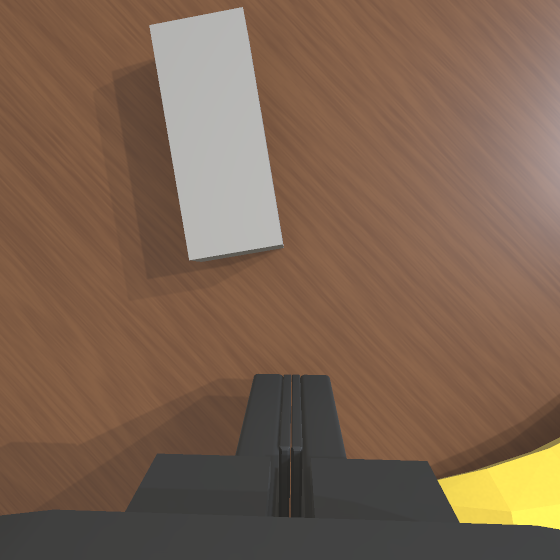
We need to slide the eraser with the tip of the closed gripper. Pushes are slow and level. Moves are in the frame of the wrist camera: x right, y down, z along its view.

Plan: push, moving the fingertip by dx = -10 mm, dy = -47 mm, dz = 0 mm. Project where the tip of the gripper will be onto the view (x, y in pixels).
(251, 222)

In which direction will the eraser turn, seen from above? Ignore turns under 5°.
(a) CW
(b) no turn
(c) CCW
b

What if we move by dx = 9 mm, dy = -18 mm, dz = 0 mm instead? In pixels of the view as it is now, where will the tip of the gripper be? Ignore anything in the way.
(328, 339)
